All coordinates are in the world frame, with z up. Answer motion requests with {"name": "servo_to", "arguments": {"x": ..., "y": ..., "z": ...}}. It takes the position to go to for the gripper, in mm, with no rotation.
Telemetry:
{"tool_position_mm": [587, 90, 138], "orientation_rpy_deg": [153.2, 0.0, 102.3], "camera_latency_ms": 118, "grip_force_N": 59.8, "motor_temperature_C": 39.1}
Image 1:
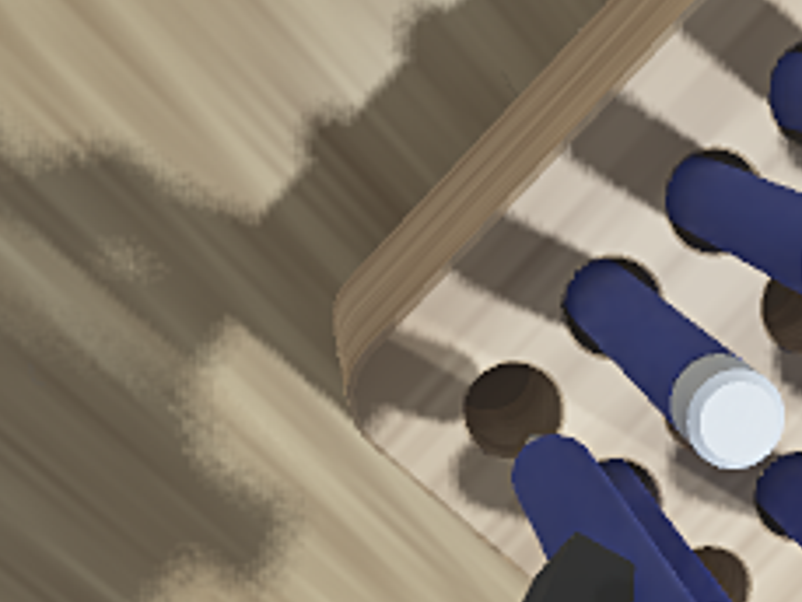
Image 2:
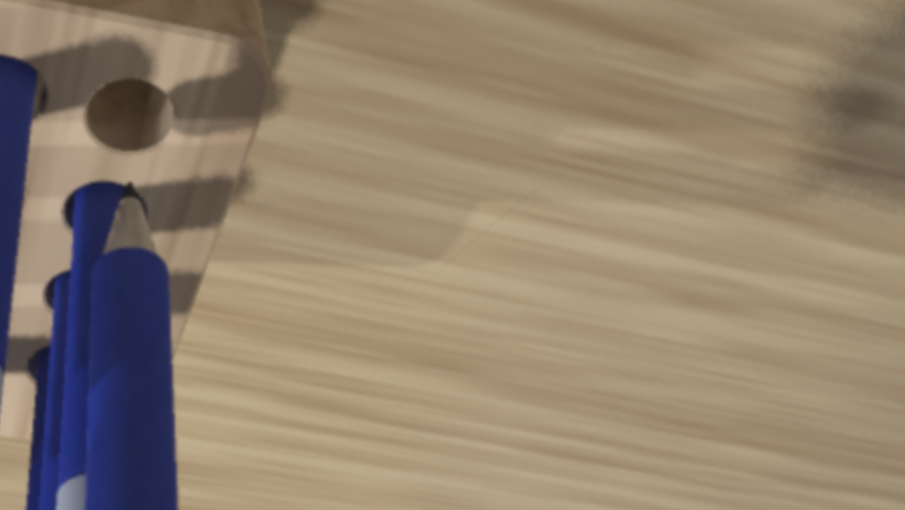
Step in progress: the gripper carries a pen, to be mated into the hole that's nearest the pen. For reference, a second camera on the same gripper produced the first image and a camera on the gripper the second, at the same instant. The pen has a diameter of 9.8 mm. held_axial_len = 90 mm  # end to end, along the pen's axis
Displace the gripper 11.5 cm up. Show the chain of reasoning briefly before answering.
Now at [587, 90, 138]
Move by [0, 0, 115]
x: 587 + 0 = 587
y: 90 + 0 = 90
z: 138 + 115 = 253
=> {"name": "servo_to", "arguments": {"x": 587, "y": 90, "z": 253}}
